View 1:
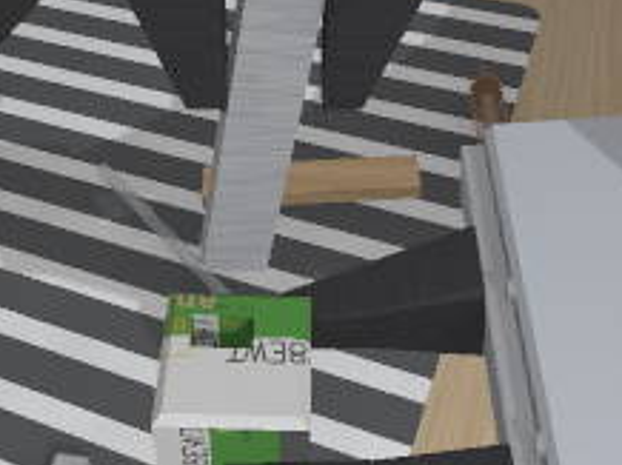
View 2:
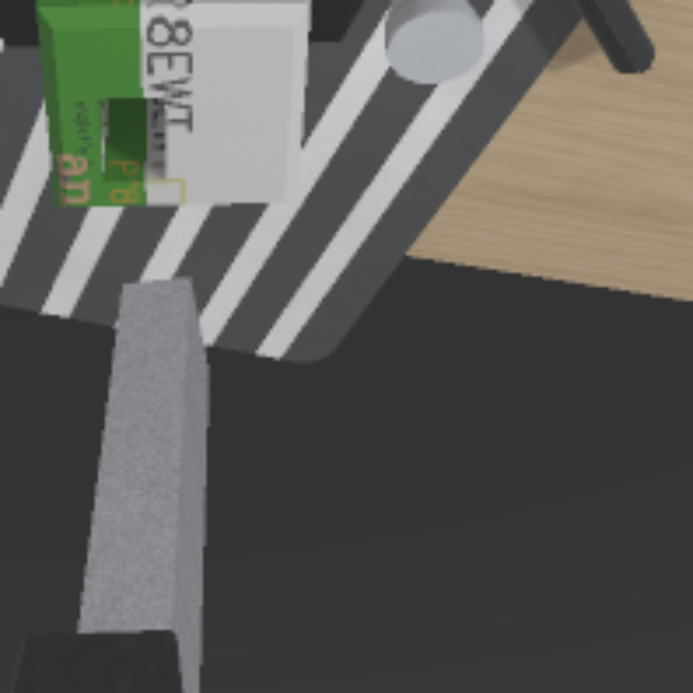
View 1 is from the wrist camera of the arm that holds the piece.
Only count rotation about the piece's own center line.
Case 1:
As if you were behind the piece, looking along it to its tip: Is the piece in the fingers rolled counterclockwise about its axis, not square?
Yes
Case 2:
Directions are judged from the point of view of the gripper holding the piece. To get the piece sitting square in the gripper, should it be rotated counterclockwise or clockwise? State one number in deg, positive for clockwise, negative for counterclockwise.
7
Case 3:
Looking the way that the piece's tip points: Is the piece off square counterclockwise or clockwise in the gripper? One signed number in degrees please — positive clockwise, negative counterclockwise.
-7
